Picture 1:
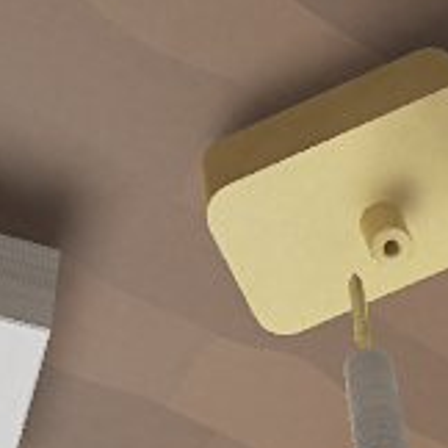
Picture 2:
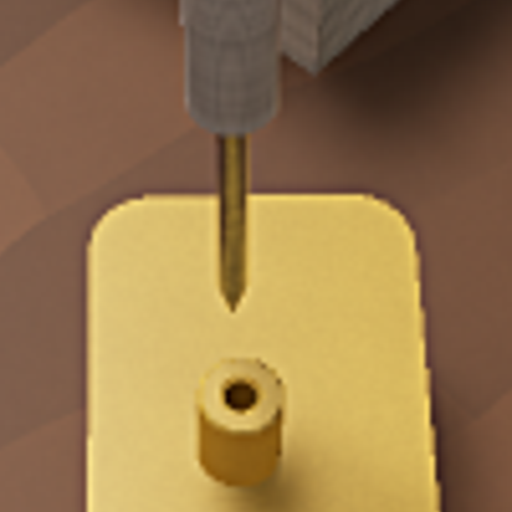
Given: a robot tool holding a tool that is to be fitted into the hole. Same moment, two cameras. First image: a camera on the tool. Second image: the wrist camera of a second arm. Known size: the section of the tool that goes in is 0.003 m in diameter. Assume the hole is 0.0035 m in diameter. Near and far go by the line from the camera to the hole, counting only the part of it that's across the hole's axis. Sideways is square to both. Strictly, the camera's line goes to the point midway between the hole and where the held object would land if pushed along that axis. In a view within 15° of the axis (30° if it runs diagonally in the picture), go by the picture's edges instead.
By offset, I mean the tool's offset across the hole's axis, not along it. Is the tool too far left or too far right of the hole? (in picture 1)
left
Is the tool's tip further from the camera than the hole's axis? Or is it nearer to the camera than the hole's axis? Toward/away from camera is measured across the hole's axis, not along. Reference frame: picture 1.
Further
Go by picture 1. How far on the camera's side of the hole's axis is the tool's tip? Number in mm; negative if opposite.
-0.8
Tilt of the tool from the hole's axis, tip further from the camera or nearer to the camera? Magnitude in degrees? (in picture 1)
1.1 deg nearer
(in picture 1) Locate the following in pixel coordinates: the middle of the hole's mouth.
[392, 248]
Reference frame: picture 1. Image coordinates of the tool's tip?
[353, 273]
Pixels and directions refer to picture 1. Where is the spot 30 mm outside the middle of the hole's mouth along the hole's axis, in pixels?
[424, 320]
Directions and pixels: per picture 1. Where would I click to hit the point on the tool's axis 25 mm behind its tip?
[364, 340]
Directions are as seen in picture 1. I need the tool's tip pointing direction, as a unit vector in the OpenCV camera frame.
[-0.08, -0.62, 0.78]
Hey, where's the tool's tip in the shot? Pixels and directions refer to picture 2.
[232, 311]
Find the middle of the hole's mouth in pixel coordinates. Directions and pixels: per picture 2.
[241, 394]
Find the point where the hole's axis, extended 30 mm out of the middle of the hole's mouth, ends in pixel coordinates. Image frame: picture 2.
[248, 242]
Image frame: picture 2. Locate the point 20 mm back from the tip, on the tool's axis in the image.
[232, 192]
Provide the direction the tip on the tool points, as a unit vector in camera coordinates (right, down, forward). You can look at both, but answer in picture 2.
[0.04, 0.60, 0.80]
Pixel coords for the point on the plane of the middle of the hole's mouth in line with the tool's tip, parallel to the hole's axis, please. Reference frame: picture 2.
[232, 319]
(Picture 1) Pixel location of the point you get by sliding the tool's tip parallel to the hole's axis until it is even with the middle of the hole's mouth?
[352, 269]
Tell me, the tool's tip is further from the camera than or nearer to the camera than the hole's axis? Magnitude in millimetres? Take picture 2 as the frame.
9.0 mm further
